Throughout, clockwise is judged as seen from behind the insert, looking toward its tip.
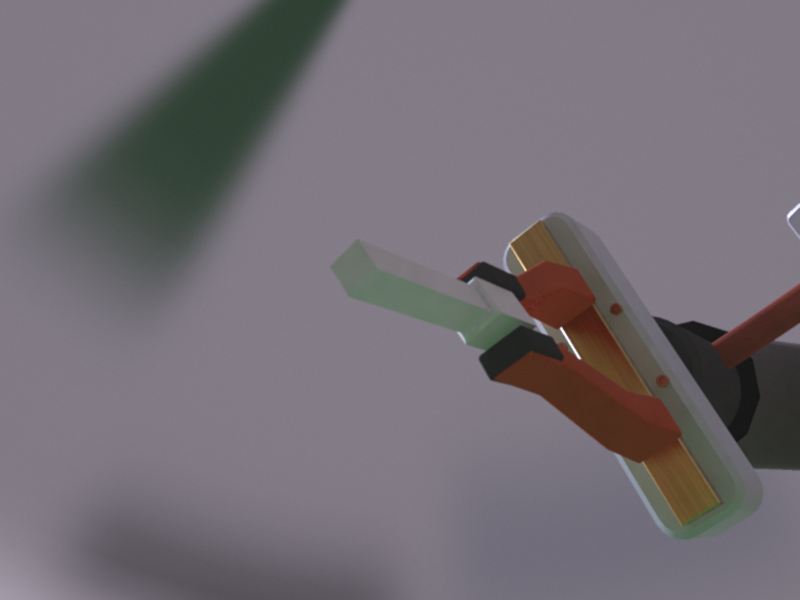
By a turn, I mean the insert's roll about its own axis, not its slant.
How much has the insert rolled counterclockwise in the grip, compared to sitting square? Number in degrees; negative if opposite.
-5.6
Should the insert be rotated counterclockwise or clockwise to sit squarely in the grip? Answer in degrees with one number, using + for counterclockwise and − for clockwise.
5.6
